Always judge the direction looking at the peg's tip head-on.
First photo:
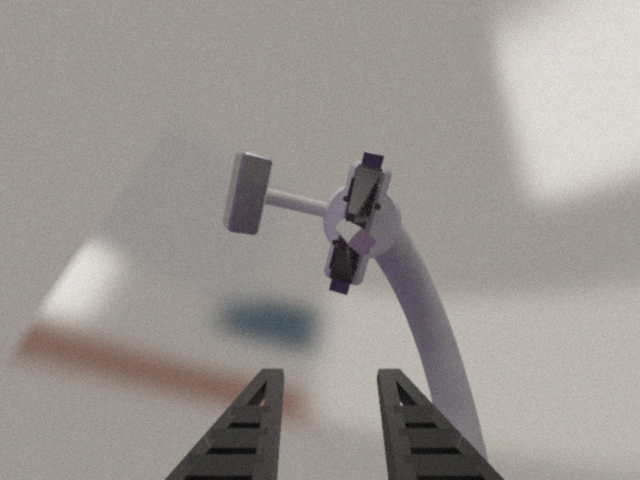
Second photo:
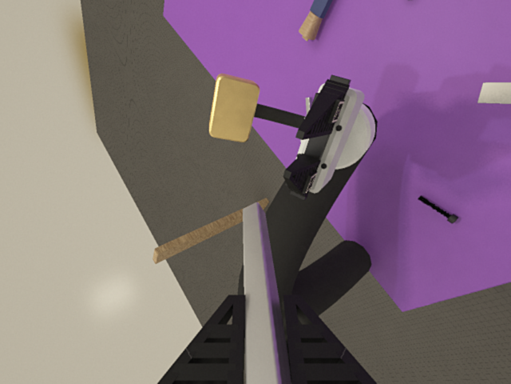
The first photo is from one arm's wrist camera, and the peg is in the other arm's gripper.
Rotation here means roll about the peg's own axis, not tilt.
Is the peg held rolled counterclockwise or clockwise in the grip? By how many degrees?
clockwise, 27.9°
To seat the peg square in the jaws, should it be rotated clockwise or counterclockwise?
counterclockwise
